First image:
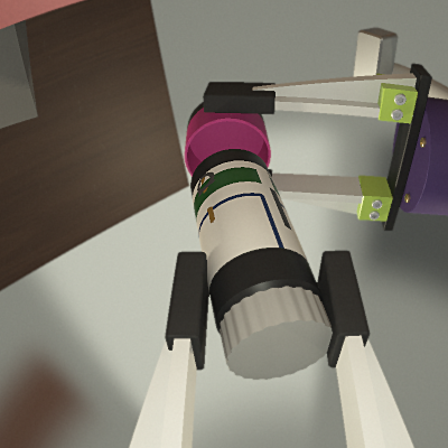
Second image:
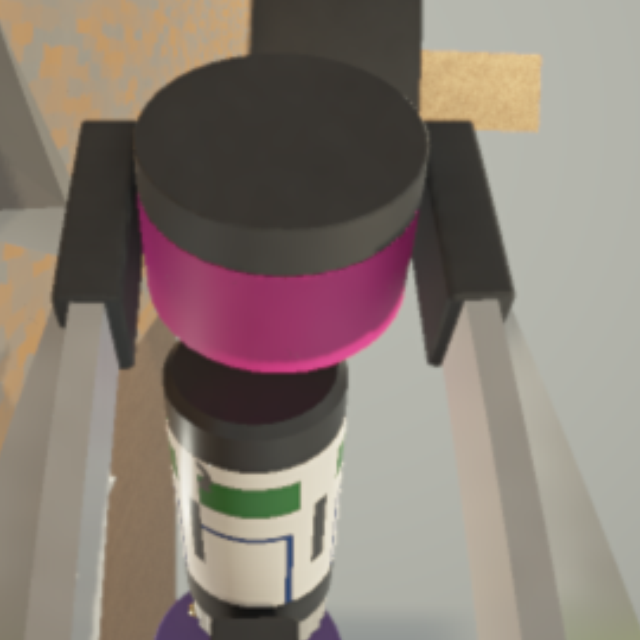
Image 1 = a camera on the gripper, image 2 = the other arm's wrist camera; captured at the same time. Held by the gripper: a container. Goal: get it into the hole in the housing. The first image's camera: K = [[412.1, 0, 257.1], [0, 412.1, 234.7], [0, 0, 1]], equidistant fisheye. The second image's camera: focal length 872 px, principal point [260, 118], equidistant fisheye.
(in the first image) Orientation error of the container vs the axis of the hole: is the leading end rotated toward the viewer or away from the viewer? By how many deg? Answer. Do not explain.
toward, 1°
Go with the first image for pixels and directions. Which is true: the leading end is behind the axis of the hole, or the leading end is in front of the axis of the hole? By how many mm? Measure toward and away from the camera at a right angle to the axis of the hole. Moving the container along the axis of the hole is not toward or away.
in front, 3.4 mm
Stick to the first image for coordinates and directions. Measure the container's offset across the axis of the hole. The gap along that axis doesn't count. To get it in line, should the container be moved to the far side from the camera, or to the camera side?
To the far side from the camera, 3.4 mm.
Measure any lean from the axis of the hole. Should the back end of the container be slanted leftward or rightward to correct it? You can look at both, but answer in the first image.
It should be slanted leftward.
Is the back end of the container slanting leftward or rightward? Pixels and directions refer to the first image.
It slants rightward.
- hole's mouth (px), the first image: [227, 157]
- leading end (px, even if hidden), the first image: [229, 180]
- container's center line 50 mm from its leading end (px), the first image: [254, 263]
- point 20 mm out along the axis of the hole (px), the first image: [229, 180]
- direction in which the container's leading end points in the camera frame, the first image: [-0.22, -0.68, 0.70]
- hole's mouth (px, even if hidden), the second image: [276, 271]
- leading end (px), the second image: [255, 363]
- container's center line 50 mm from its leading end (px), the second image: [258, 519]
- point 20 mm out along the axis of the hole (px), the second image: [273, 347]
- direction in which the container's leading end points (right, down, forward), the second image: [-0.01, -0.88, -0.47]
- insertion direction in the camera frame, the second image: [0.01, -0.81, -0.58]
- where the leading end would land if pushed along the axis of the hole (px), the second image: [256, 272]
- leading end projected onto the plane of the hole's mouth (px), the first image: [227, 151]
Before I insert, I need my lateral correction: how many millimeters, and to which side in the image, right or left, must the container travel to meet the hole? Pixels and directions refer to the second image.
3.4 mm, right
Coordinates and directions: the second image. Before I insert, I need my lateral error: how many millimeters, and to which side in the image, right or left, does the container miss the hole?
3.4 mm, left
